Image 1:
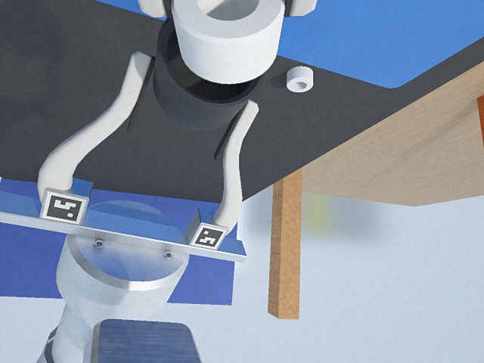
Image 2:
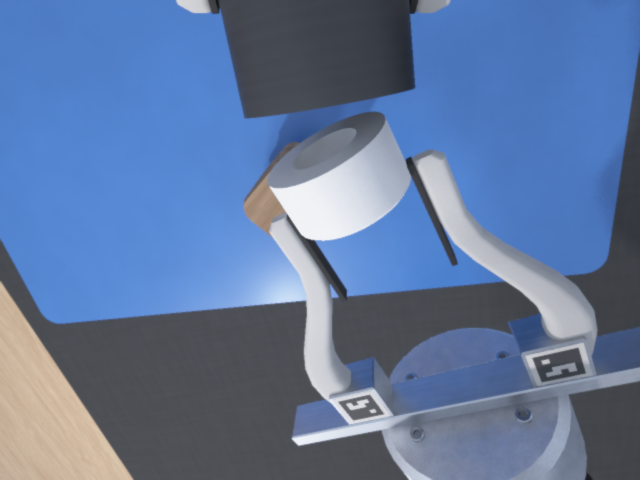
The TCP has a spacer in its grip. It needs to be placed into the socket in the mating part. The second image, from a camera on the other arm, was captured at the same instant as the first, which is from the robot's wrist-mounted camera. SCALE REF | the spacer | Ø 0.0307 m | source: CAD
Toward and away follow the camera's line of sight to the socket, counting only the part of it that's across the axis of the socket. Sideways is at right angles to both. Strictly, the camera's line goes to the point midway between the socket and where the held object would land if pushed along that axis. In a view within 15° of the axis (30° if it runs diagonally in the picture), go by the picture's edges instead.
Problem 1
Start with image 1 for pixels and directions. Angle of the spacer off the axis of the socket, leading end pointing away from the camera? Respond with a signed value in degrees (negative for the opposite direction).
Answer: -6
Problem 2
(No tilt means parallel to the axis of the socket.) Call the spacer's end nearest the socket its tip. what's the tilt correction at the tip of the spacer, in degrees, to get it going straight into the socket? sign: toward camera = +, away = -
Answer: -6°
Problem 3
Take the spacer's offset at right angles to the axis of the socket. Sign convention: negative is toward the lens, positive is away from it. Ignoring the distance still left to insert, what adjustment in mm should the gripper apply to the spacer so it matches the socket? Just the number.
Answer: 1
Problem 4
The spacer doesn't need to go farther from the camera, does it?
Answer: Yes, it does.
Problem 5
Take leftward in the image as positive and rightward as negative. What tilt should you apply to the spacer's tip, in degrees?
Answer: 21°
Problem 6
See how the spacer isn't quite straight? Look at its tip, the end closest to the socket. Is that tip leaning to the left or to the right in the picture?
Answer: Right
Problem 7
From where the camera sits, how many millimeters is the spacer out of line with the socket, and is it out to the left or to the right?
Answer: 3 mm, to the right
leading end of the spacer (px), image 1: [228, 44]
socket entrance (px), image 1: [214, 54]
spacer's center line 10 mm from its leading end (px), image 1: [228, 16]
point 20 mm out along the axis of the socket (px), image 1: [231, 15]
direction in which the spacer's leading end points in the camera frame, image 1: [-0.01, 0.38, 0.93]
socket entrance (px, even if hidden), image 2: [328, 102]
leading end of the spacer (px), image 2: [323, 148]
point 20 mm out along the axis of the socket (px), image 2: [340, 188]
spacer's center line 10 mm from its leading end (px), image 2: [343, 183]
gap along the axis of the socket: 10 mm
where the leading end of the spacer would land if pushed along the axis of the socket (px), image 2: [316, 104]
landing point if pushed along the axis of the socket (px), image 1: [220, 60]
